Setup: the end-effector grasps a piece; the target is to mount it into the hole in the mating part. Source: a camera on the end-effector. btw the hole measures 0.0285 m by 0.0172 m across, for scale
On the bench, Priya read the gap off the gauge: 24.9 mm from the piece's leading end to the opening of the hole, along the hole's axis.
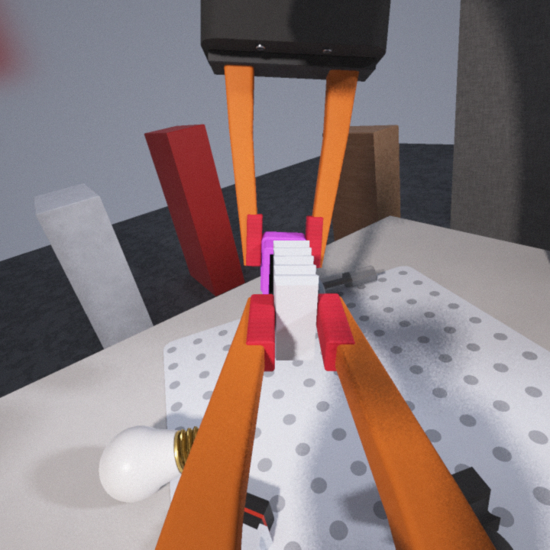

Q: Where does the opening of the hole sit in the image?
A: [283, 276]

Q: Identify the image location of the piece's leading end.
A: [289, 265]

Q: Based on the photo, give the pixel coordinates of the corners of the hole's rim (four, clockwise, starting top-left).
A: [269, 253], [299, 255], [296, 298], [268, 297]

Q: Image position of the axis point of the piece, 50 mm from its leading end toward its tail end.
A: [295, 320]

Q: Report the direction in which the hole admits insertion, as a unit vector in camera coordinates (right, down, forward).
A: [-0.01, -0.44, 0.90]

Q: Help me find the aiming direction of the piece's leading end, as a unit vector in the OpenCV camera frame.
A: [-0.01, -0.44, 0.90]

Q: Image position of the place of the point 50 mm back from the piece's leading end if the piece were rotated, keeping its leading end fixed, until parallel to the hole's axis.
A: [295, 320]

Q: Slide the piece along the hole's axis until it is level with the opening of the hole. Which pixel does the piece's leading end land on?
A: [287, 247]

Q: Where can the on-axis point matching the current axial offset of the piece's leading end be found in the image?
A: [284, 297]

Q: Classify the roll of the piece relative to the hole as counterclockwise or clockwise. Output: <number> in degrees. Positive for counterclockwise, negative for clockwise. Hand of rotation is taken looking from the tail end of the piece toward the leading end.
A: 2.4

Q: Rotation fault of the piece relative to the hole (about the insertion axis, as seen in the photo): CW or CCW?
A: CCW

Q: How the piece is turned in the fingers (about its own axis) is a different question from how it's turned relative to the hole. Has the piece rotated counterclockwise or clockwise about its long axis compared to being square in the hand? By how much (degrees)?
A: 0.0 degrees

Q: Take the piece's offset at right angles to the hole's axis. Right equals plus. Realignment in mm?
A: -3.8 mm

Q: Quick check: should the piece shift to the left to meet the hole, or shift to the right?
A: It should shift to the left.

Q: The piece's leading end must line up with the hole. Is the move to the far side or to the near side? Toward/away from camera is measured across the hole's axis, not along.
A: Far side

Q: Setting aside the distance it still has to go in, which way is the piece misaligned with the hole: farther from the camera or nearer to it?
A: Nearer

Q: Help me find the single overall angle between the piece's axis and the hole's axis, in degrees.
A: 0.0 degrees
